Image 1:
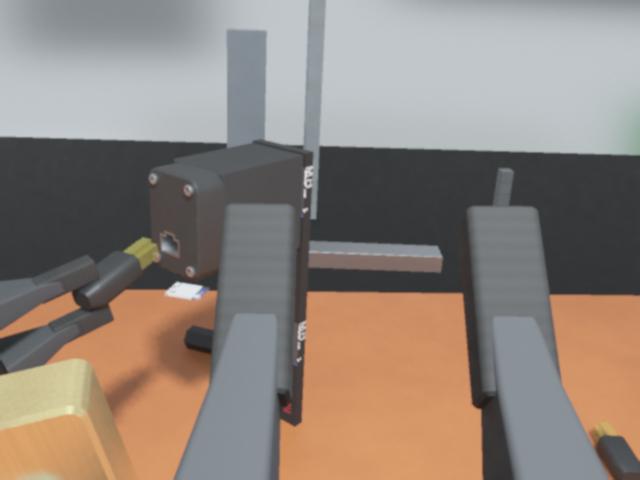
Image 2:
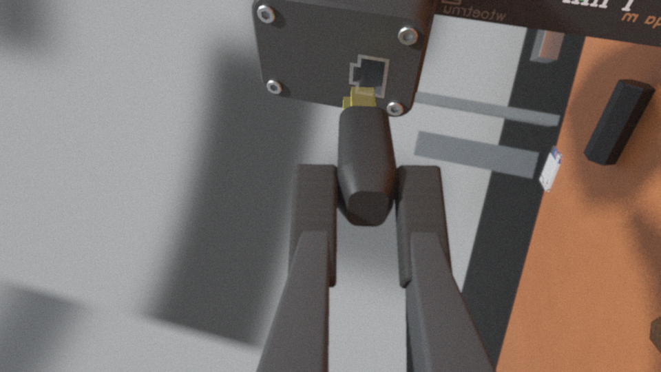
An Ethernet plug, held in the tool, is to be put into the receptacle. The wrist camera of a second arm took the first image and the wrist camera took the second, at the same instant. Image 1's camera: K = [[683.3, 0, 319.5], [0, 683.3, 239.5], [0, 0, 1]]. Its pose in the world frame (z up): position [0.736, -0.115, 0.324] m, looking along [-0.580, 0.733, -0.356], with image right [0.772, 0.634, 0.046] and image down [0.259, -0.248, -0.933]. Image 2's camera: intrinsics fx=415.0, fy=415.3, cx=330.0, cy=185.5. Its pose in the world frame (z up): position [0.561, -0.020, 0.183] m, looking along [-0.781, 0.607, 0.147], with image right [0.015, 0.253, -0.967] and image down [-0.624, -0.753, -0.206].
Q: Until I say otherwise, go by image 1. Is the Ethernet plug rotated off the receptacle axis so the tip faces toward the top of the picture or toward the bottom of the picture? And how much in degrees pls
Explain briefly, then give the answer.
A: Tip at [149, 247]
30 mm back along its center line: [106, 280]
If it were straight, that would be at [95, 264]
The difference has a component of 18.6 px toward the bottom of the picture
At about 2.19 px/mm, that's 18.6 / 2.19 = 8.5 mm
Its rear end leans asin(8.5 / 30) = 16° that way, so its tip points toward the top of the picture
Final answer: 16° up
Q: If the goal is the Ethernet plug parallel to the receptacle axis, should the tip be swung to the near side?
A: Yes
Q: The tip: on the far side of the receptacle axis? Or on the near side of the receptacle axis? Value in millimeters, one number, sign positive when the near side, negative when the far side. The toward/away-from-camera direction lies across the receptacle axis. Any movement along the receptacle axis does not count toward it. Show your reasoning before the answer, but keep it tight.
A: Image 1: tip at [149, 247], receptacle at [169, 245]
Image 2: tip at [361, 104], receptacle at [371, 77]
Let g be the gap along the axis, d the offset away from image 1's camera, and s the offset downward in image 1
s ≈ -2.1 mm
In image 1 it looks 9.6 mm out along the axis: 0.82 g + 0.58 d = 9.6
In image 2 it looks -0.5 mm across the axis (right is positive): 0.59 d + 0.81 s = -0.5
Solving: g = 10.3 mm, d = 2.0 mm
Final answer: -2.0
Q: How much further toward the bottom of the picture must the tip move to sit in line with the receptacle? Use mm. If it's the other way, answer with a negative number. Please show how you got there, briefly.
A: Tip at [149, 247], receptacle at [169, 245]
Gap along the axis ≈ 10.3 mm
Pushed straight in, it lands at [166, 242]
Its miss has a component of 4.2 px toward the top of the picture
Scale that way ≈ 2.01 px/mm
Offset = 4.2 / 2.01 = 2.1 mm
Final answer: +2.1
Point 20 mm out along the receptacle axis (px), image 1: [136, 256]
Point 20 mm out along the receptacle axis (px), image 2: [357, 119]
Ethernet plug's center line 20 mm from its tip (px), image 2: [363, 141]
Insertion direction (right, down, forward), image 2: [0.25, -0.75, 0.61]
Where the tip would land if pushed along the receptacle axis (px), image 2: [367, 83]
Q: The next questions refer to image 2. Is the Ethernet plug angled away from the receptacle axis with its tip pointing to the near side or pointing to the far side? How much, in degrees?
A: 13° to the far side
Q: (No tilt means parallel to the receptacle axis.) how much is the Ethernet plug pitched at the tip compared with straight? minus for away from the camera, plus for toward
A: -13°
